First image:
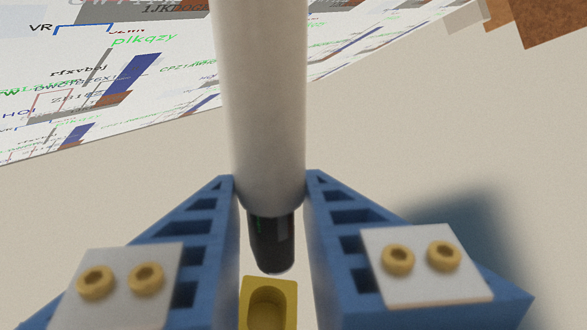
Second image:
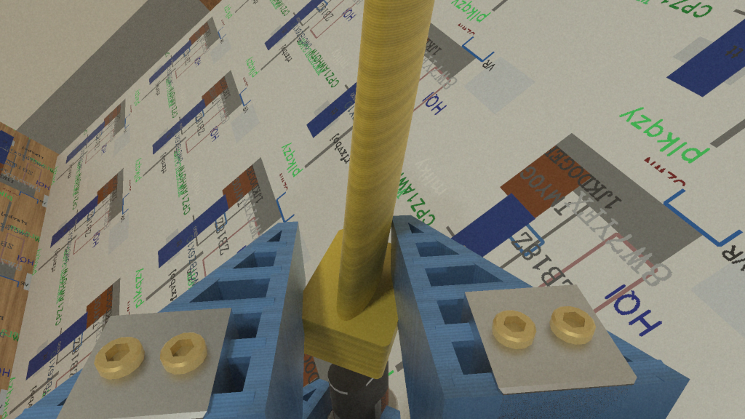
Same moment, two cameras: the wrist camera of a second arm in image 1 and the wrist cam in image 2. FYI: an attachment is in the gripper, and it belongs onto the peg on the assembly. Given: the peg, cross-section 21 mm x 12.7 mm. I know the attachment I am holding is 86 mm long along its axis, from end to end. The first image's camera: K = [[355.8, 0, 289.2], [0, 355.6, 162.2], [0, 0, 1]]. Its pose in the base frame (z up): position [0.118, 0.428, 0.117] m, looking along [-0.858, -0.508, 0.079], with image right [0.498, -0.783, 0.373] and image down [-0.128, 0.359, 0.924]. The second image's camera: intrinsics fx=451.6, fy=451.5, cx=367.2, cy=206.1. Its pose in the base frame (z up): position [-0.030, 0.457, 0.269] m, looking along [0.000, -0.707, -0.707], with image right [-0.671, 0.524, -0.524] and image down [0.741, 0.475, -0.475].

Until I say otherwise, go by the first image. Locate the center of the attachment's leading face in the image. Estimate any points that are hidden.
(267, 311)
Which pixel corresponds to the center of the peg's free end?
(271, 254)
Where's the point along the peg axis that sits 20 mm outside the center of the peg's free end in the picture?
(274, 291)
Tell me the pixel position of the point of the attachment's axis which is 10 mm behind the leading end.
(264, 326)
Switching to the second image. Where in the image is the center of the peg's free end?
(358, 359)
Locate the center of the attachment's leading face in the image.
(356, 314)
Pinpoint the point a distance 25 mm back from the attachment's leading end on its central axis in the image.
(366, 244)
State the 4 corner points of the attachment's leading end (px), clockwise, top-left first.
(337, 261), (412, 285), (380, 381), (289, 348)
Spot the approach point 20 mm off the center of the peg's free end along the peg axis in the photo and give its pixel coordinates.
(354, 313)
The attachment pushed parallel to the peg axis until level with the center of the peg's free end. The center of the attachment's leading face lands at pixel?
(360, 374)
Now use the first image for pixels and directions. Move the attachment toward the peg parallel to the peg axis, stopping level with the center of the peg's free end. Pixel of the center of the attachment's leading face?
(263, 265)
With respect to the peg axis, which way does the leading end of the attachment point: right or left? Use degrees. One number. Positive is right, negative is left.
9
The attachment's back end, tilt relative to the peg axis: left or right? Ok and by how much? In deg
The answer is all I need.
left, 9 degrees
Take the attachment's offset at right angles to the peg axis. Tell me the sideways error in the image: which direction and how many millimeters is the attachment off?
Left, 3.0 mm
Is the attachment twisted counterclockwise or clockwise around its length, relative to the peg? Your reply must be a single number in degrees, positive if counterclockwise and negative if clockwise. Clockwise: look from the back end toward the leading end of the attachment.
22
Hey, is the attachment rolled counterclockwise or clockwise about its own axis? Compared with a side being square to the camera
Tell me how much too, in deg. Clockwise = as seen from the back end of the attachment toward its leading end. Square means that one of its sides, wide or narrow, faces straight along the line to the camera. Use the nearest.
clockwise, 5 degrees
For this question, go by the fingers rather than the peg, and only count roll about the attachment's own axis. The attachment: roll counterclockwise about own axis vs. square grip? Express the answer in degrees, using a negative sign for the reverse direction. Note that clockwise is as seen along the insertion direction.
-23
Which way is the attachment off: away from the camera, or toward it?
toward
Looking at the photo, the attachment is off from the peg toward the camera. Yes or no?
Yes
